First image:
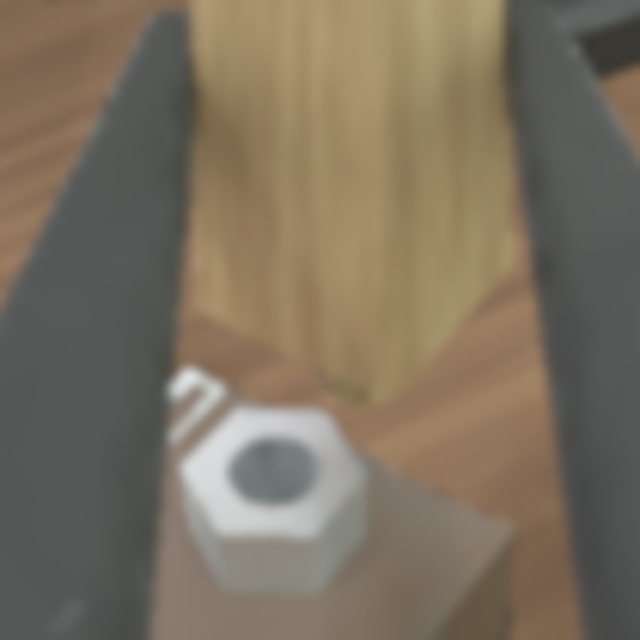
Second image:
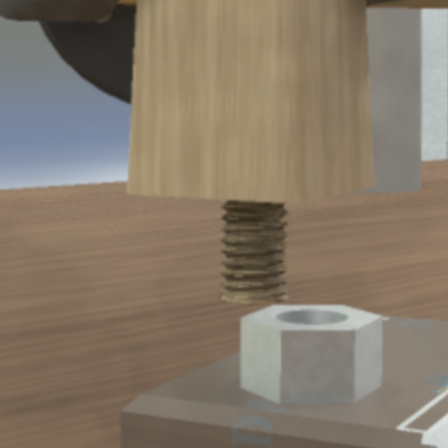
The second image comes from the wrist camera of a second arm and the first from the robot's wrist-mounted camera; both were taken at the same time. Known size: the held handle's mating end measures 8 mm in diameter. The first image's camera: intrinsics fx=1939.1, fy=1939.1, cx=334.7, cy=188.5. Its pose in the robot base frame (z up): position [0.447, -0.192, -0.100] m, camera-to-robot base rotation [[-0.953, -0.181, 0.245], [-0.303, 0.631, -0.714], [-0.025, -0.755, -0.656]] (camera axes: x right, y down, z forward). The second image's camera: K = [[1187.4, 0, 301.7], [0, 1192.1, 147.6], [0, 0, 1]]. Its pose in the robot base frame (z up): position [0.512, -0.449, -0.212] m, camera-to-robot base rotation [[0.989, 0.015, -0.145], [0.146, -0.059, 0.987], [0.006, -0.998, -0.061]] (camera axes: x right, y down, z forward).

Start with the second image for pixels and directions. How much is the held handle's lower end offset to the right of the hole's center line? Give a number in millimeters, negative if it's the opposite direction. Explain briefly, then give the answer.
Bottom at (254, 298), hole at (311, 317)
Gap along the axis ≈ 4.0 mm
Pushed straight in, it lands at (254, 333)
Its miss has a component of 57.5 px left
Scale that way ≈ 8.35 px/mm
Offset = 57.5 / 8.35 = 6.9 mm
=> -6.9
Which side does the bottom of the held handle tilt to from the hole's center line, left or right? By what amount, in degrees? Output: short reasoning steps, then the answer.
Bottom at (254, 298)
30 mm back along its center line: (255, 37)
If it were straight, that would be at (255, 37)
The difference has a component of 0.1 px left
At about 8.77 px/mm, that's 0.1 / 8.77 = 0.0 mm
Its top leans asin(0.0 / 30) = 0° that way
=> 0°
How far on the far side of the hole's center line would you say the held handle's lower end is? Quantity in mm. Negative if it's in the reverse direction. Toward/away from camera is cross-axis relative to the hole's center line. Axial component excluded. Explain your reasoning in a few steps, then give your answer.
The second image: bottom at (254, 298), hole at (311, 317)
The first image: bottom at (358, 376), hole at (273, 470)
Let g be the gap along the axis, d the offset away from the second image's camera, and s the offset to the right in the second image
s ≈ -6.9 mm
In the second image it looks 2.0 mm out along the axis: 0.98 g + 0.2 d = 2.0
In the first image it looks 8.4 mm out along the axis: 0.65 g - 0.74 d + 0.17 s = 8.4
Solving: g = 4.0 mm, d = -9.4 mm
=> -9.4
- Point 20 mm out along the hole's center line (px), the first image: (263, 321)
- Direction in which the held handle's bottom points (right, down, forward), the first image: [0.03, 0.75, 0.66]
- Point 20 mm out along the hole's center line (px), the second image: (312, 155)
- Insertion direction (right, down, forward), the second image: [-0.01, 1.00, 0.06]
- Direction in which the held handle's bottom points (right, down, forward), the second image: [-0.01, 1.00, 0.06]
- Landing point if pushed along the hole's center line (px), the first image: (358, 405)
